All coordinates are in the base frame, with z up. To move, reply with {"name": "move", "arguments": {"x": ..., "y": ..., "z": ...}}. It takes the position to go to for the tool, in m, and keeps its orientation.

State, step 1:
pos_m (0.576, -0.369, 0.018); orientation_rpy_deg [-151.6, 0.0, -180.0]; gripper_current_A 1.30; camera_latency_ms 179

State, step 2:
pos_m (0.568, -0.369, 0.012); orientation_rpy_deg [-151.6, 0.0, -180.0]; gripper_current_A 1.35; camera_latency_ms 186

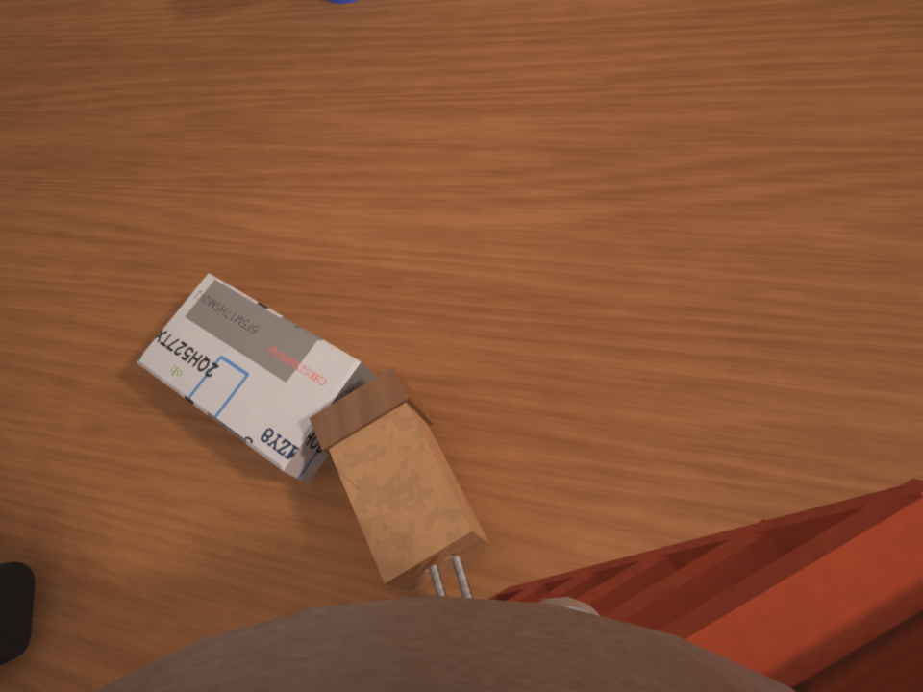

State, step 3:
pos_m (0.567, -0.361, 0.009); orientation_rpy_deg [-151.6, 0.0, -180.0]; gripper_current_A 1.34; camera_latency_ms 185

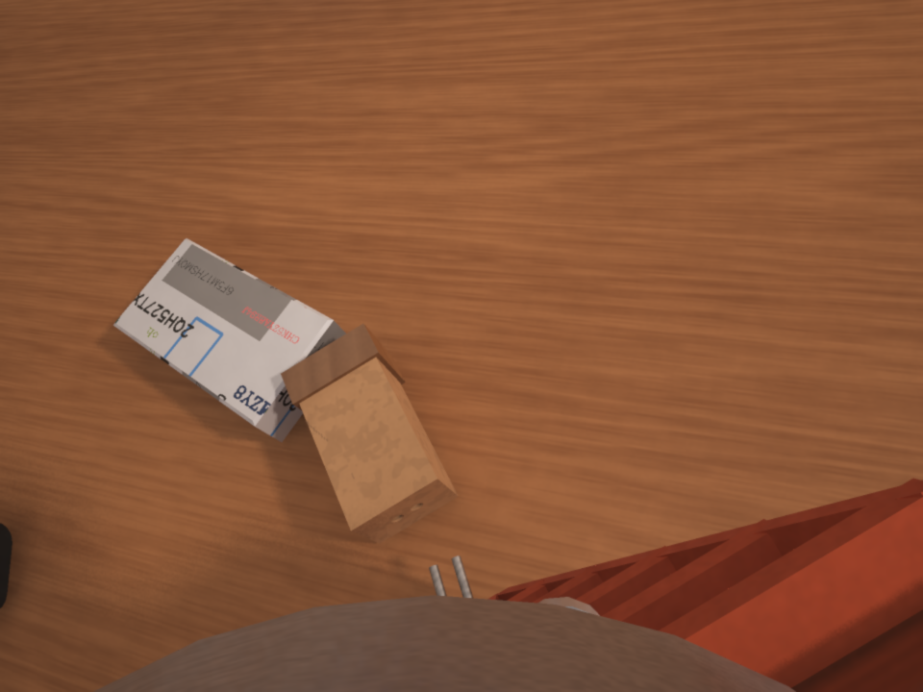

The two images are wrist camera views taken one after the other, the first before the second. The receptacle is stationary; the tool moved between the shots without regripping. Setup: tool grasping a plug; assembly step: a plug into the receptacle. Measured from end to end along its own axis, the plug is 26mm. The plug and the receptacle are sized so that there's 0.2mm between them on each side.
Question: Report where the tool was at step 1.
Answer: (0.576, -0.369, 0.018)
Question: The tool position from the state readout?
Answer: (0.567, -0.361, 0.009)
